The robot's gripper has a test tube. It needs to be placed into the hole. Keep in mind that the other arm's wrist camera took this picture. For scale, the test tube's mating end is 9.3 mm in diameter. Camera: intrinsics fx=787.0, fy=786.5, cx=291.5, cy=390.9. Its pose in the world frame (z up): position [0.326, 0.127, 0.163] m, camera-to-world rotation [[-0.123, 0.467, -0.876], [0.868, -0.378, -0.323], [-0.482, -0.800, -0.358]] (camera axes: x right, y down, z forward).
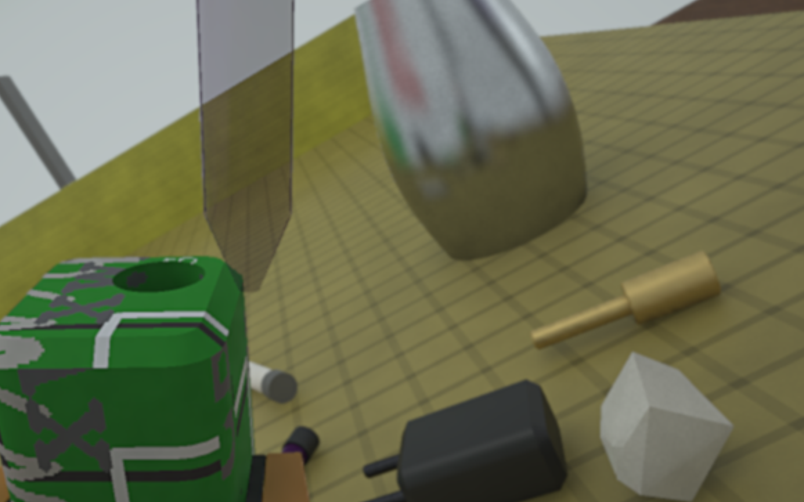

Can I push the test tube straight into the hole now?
Not yet. Tilt the test tube's tail end 3° left, pivoting on its tip. Move the test tube 10.4 mm left and 15.1 mm farther from the camera. Then push it straight in.

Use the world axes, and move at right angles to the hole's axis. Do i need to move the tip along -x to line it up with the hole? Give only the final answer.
Yes

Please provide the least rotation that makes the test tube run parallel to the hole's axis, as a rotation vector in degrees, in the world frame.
[3, 2, -1]

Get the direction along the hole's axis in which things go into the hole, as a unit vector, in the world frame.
[0.00, -0.45, -0.89]

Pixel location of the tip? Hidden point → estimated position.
(248, 288)

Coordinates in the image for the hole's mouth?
(159, 276)

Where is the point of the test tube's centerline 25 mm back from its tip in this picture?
(245, 41)

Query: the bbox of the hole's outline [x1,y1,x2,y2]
[112, 261, 205, 292]

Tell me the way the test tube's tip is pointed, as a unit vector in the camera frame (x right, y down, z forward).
[-0.01, 0.90, 0.44]

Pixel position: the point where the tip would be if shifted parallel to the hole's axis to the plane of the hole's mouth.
(250, 313)

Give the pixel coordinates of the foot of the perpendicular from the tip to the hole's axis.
(156, 254)
